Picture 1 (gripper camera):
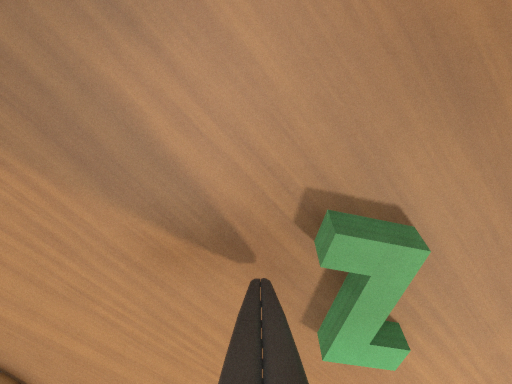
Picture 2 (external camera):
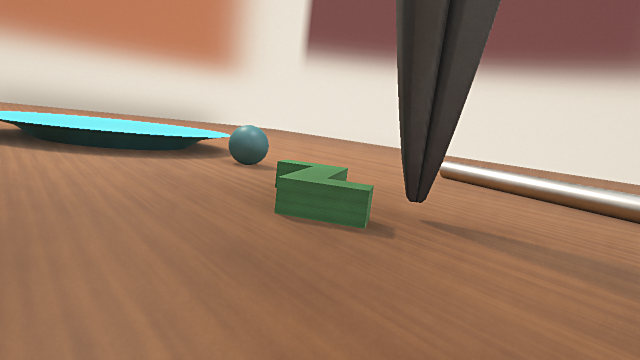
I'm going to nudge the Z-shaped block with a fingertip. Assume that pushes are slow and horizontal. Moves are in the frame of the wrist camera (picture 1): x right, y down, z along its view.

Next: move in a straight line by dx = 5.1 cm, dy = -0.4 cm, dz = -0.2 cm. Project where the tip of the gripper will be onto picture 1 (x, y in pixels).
[383, 273]

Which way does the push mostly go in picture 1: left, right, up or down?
right

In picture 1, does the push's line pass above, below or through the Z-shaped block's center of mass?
Above it

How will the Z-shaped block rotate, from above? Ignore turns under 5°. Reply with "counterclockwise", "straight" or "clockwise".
clockwise
